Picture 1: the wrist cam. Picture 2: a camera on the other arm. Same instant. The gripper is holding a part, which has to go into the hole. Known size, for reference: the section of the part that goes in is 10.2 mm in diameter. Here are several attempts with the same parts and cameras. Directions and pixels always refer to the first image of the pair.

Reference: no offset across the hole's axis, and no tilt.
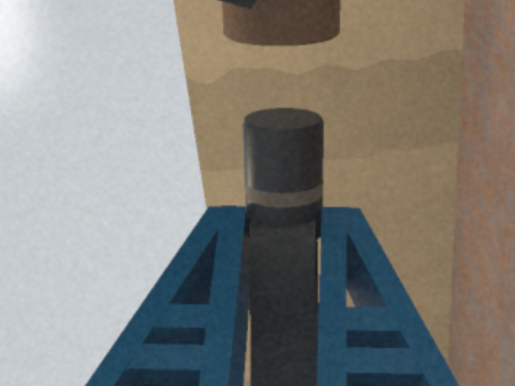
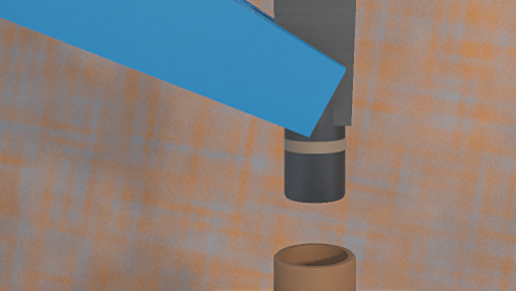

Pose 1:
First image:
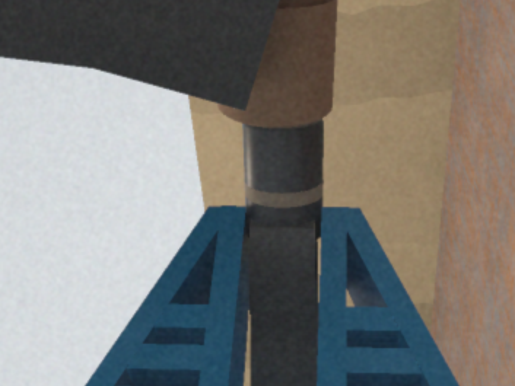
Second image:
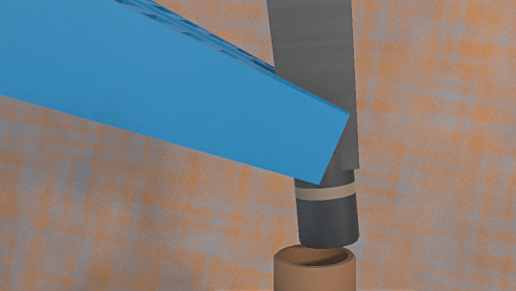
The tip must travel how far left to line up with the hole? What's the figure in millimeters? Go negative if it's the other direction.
+1.0
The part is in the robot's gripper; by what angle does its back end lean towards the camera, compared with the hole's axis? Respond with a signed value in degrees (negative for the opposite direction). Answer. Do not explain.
+5
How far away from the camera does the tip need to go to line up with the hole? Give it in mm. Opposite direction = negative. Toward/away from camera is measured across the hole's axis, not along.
-2.4
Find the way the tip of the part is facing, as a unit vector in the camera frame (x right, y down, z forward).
[-0.01, -0.88, -0.47]
